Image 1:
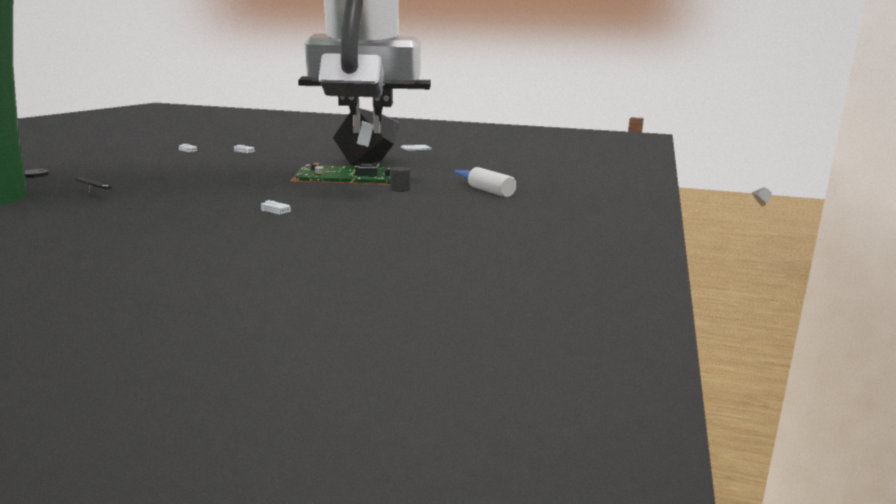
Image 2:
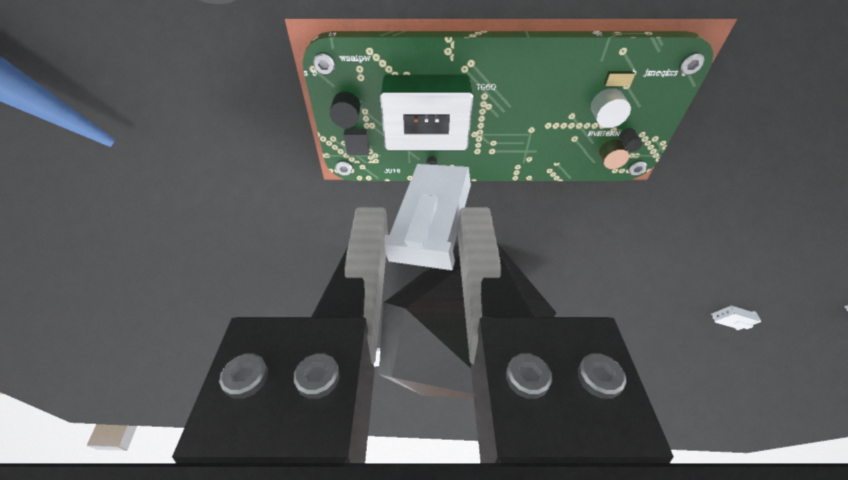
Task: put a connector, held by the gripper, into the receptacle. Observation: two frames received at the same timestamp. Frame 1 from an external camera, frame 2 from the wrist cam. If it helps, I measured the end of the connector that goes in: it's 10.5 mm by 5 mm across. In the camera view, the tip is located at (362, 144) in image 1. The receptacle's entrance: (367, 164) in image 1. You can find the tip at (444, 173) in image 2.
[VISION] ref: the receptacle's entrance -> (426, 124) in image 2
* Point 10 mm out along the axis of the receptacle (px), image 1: (366, 154)
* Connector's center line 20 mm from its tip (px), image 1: (368, 123)
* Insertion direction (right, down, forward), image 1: [-0.02, 0.92, 0.39]
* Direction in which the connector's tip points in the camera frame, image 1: [-0.29, 0.92, 0.28]
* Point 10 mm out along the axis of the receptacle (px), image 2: (426, 149)
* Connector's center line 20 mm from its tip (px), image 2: (417, 254)
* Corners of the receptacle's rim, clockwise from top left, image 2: (402, 113), (450, 113), (449, 134), (403, 134)
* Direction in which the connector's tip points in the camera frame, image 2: [0.26, -0.79, 0.55]
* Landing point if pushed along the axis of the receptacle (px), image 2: (441, 121)
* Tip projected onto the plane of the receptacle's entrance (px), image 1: (363, 165)
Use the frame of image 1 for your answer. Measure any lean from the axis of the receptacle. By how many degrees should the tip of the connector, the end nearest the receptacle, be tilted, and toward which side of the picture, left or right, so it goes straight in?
16° to the right
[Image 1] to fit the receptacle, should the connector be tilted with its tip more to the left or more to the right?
right
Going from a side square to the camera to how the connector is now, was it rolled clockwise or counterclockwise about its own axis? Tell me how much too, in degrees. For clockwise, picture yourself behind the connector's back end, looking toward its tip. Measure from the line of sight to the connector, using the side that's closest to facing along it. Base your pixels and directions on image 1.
Hard to tell from this view: probably between 28 degrees clockwise and 13 degrees counterclockwise. I'd look again from closer, or from another side.
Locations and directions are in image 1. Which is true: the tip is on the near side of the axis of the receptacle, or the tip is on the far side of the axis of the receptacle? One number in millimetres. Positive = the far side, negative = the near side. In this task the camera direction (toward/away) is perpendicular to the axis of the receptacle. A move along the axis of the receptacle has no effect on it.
0
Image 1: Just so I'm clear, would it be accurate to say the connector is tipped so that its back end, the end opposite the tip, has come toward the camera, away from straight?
No
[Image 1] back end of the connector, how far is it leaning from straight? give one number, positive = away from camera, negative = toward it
+4°
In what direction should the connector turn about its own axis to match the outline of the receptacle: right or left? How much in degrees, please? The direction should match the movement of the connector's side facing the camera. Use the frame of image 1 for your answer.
Left, 9 degrees
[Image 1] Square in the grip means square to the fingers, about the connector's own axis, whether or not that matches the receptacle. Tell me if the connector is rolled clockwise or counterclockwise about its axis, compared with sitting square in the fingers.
Counterclockwise
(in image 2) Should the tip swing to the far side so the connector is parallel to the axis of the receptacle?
Yes
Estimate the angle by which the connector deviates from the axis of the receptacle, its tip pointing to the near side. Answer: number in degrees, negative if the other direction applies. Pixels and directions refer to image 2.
+6
